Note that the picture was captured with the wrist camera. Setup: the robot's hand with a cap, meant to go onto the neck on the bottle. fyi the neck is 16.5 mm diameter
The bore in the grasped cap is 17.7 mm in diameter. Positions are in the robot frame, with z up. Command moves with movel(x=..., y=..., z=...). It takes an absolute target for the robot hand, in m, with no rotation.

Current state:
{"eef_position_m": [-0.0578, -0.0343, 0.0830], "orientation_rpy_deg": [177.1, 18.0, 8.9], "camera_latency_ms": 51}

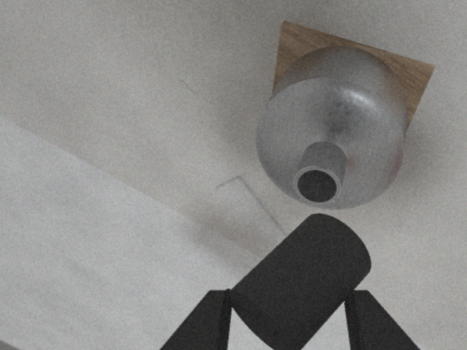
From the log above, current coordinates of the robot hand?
[-0.0578, -0.0343, 0.0830]
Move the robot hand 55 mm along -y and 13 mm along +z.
movel(x=-0.0578, y=-0.0893, z=0.0960)
